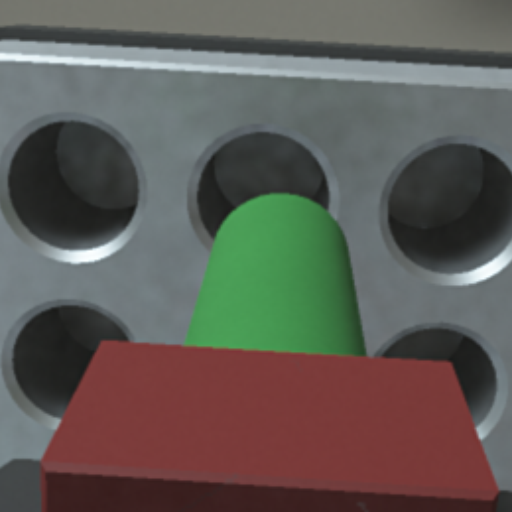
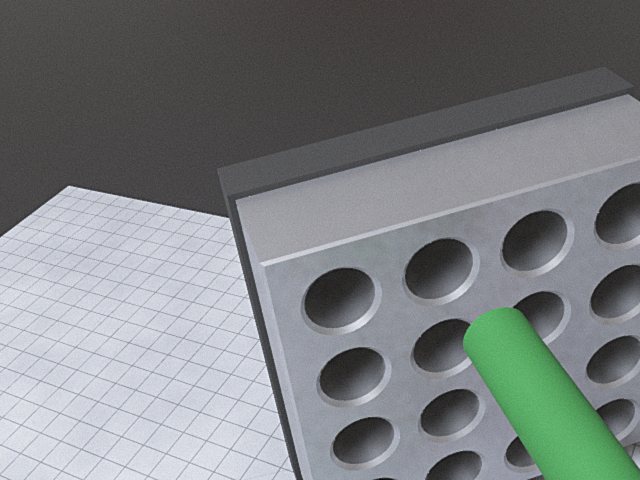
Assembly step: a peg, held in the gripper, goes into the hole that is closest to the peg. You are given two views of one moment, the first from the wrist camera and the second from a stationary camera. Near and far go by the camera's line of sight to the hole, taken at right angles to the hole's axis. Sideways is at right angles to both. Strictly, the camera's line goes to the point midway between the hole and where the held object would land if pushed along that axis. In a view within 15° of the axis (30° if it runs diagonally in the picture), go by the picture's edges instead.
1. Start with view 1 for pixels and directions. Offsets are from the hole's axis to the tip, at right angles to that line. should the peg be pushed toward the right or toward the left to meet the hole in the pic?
toward the left

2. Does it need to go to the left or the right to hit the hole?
left

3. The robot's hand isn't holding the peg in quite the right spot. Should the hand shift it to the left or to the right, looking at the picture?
It should shift it to the left.

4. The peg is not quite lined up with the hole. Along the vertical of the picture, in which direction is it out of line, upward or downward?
Downward

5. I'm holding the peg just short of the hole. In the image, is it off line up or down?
down

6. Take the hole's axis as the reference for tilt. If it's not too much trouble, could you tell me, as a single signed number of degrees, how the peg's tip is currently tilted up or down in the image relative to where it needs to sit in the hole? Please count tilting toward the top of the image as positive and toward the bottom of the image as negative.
+2°

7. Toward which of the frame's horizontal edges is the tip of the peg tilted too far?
Toward the top edge

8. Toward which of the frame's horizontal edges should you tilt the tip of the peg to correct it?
Toward the bottom edge
